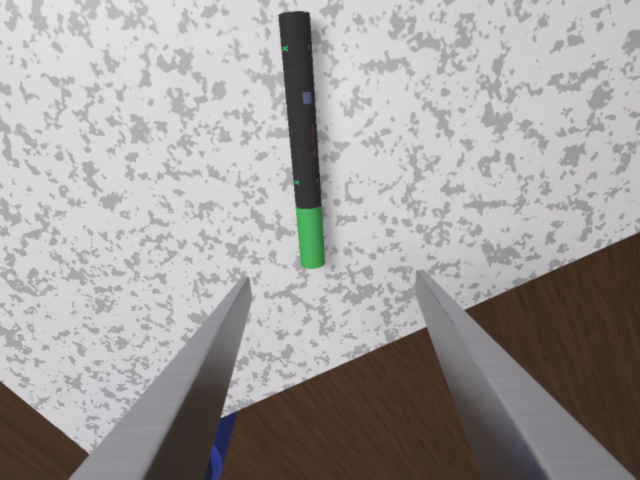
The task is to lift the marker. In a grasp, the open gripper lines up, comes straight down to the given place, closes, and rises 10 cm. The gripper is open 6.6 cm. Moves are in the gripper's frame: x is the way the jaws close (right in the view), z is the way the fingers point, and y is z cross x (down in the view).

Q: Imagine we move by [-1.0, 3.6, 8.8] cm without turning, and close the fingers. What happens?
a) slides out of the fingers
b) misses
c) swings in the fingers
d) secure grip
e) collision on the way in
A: d

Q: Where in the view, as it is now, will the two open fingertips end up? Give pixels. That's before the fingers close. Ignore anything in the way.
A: [266, 265] and [365, 261]

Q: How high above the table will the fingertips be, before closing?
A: 0.5 cm

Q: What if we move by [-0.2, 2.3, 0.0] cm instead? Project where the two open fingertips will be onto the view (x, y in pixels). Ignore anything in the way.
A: [252, 333] and [407, 328]

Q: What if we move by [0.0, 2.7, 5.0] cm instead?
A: [273, 281] and [391, 277]

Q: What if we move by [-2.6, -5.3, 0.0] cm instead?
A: [156, 157] and [346, 148]

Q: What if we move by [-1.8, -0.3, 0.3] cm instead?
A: [208, 277] and [369, 271]

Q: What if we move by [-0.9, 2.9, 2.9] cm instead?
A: [251, 307] and [381, 302]

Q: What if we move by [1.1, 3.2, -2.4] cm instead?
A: [278, 392] and [455, 387]

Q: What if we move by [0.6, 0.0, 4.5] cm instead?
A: [278, 242] and [406, 236]

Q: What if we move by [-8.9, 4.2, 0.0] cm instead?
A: [69, 372] and [212, 368]
